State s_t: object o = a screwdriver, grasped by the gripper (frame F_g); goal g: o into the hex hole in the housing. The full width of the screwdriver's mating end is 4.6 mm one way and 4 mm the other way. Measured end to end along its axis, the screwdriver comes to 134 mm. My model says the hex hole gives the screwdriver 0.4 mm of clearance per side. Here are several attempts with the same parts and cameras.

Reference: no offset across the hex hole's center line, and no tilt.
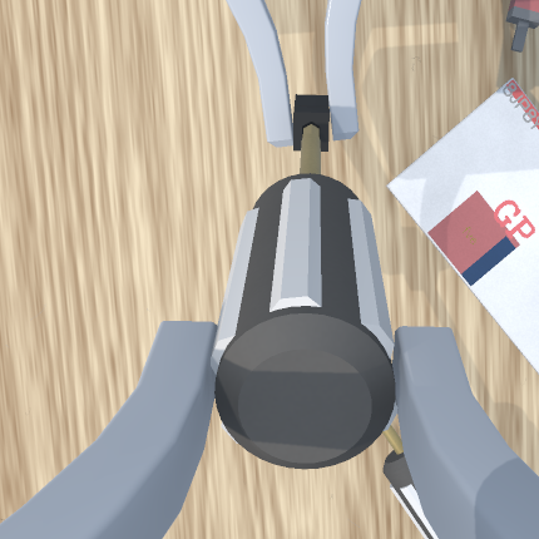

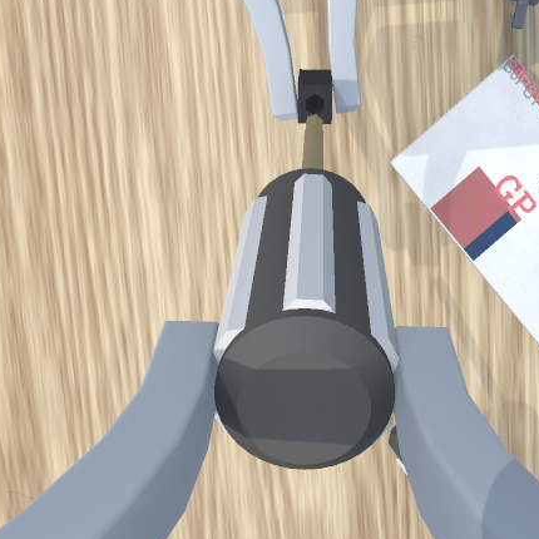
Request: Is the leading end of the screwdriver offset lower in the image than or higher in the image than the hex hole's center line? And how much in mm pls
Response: 2.1 mm lower
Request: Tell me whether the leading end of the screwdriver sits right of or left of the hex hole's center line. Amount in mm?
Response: 0.1 mm left
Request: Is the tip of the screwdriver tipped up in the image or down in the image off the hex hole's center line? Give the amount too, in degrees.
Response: 1° up
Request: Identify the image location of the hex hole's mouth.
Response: (314, 104)
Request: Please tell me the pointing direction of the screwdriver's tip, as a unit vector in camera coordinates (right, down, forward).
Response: [-0.01, -0.50, 0.87]

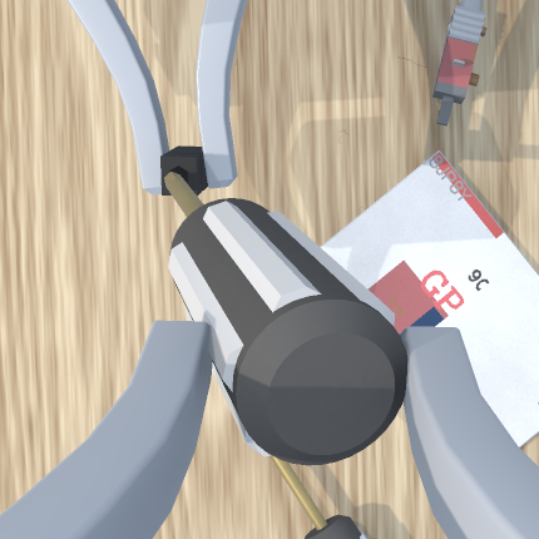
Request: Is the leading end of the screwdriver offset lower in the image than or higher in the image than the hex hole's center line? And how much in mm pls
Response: 0.8 mm lower
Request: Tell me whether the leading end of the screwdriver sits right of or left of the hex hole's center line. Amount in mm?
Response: 1.5 mm left
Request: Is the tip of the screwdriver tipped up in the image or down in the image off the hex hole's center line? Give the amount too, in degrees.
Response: 2° up
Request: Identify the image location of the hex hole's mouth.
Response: (178, 176)
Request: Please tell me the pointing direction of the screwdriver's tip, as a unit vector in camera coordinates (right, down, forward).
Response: [-0.31, -0.38, 0.87]

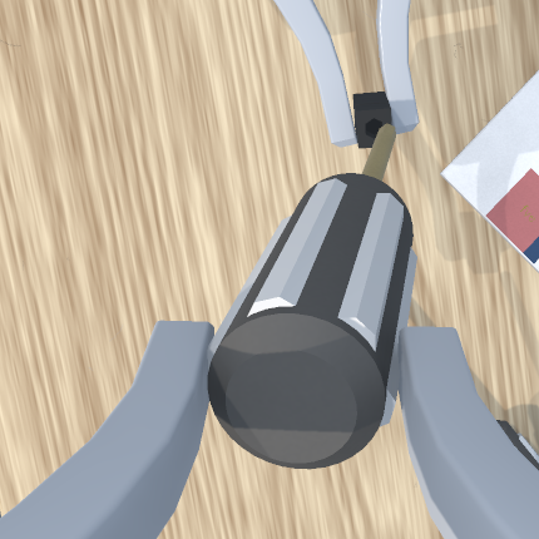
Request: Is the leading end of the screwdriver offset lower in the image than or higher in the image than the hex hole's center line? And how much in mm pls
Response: 1.1 mm higher
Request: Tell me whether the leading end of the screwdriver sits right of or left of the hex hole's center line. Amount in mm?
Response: 2.9 mm right
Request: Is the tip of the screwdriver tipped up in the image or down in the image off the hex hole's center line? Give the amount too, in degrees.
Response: 0°
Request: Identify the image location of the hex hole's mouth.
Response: (374, 128)
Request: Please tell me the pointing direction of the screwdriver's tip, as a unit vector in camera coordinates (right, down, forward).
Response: [0.14, -0.48, 0.87]

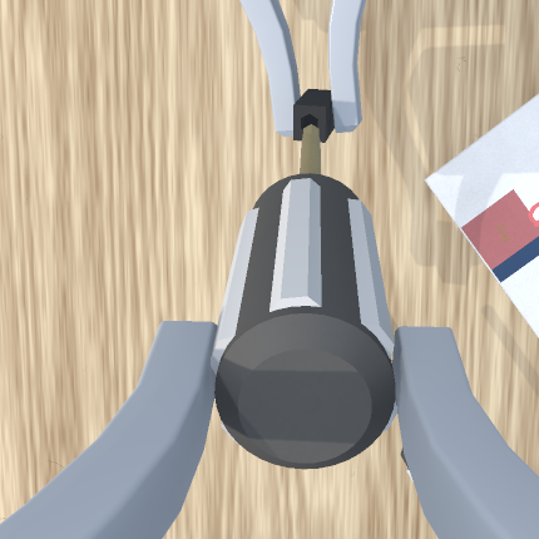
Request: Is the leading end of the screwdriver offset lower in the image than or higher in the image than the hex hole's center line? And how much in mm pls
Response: 2.4 mm higher
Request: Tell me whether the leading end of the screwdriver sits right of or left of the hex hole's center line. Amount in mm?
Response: 4.2 mm right
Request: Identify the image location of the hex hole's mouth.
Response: (309, 123)
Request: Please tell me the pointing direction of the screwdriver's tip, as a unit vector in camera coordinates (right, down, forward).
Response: [-0.02, -0.48, 0.88]

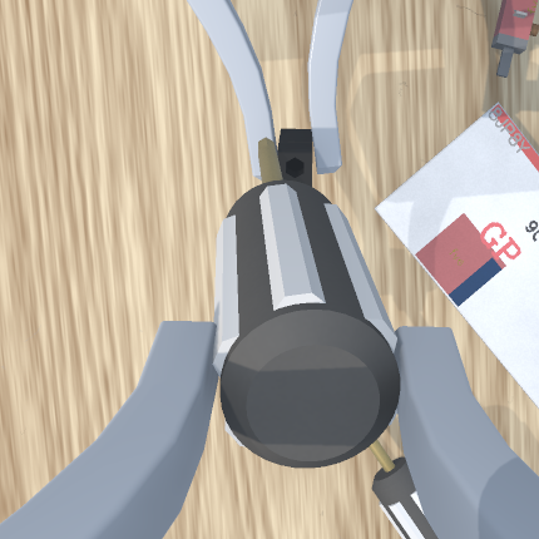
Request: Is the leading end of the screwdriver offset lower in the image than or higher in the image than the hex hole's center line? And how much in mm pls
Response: 6.5 mm higher
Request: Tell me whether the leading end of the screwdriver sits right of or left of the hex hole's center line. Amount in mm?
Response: 7.2 mm left
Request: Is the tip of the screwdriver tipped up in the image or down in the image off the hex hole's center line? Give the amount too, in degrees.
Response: 1° down
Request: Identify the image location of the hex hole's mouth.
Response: (295, 167)
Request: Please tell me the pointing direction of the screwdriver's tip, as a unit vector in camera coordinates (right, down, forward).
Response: [-0.11, -0.45, 0.88]

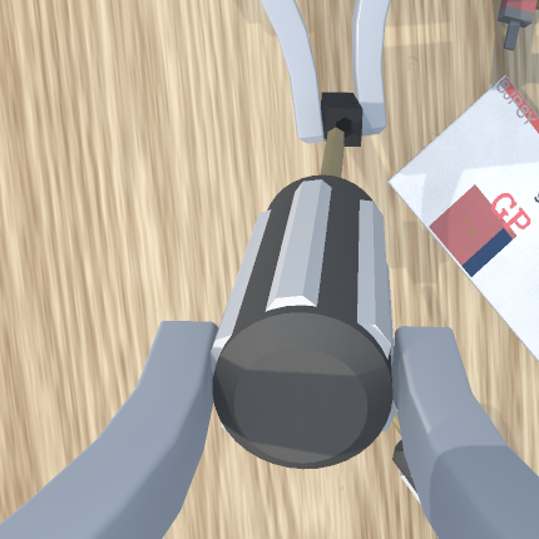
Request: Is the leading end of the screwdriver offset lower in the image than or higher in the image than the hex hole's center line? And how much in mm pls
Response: 0.1 mm lower
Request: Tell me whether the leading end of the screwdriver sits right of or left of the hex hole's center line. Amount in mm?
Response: 3.2 mm left
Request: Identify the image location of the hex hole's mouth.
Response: (344, 127)
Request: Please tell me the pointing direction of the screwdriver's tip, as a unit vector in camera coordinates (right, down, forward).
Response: [0.03, -0.47, 0.88]

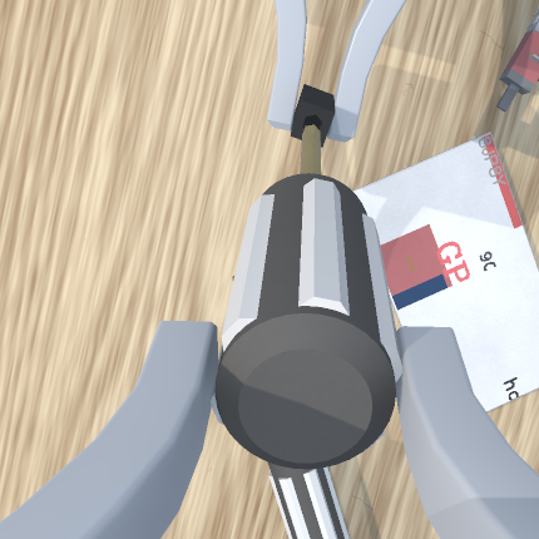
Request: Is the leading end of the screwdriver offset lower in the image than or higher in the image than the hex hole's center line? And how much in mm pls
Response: 0.2 mm higher
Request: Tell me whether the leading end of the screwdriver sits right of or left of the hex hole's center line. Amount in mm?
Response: 0.2 mm left
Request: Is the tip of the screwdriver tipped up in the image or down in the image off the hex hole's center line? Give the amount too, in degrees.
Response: 1° down
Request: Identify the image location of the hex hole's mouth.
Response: (312, 124)
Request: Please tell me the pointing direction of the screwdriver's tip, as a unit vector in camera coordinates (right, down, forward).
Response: [-0.02, -0.48, 0.88]
